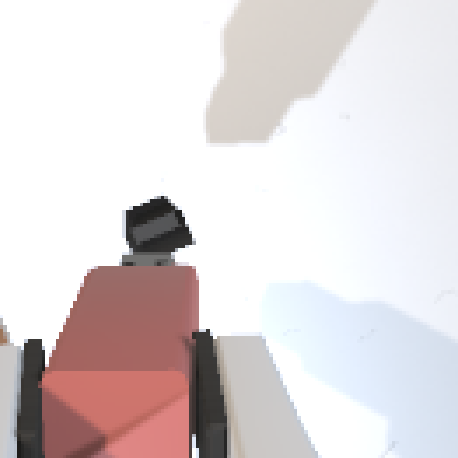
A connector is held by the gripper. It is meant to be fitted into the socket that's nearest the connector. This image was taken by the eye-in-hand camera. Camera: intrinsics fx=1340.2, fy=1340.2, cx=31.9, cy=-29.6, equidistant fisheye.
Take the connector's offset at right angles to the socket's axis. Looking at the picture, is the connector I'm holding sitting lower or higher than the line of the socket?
lower

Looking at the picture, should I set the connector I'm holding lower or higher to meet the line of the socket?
higher

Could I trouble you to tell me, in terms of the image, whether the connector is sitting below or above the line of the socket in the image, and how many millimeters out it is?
Below, 0.9 mm

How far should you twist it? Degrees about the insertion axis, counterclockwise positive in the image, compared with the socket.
+21
